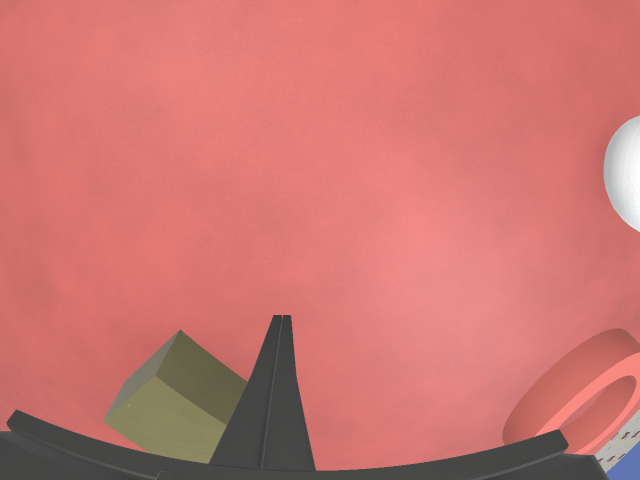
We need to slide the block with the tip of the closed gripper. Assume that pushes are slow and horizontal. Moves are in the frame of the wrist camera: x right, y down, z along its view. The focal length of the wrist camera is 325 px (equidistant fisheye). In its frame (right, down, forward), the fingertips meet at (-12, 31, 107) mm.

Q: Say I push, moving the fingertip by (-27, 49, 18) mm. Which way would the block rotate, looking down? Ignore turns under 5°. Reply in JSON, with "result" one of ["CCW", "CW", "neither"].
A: {"result": "CW"}

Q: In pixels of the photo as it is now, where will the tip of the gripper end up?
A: (231, 420)

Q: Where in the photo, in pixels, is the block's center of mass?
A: (186, 414)
